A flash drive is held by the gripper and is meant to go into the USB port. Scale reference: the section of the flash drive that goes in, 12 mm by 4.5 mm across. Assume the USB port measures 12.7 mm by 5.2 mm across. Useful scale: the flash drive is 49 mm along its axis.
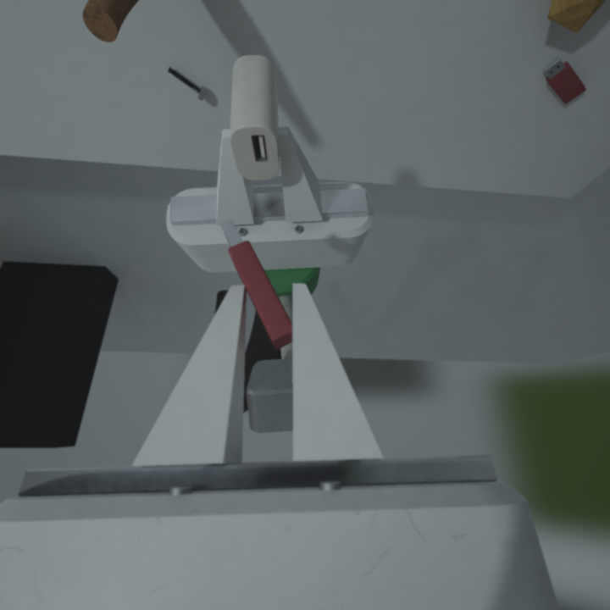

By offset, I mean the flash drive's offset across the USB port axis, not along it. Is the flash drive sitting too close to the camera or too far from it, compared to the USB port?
Too far

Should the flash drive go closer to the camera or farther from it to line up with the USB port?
Closer

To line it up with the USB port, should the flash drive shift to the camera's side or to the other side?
the camera's side

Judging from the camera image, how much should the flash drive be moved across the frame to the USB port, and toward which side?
11 mm toward the right

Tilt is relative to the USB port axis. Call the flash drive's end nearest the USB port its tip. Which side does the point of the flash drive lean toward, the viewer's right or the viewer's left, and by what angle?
The viewer's left, 24°

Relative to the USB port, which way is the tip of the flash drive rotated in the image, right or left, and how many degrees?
Left, 24 degrees

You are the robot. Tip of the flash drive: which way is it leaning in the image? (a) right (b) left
b
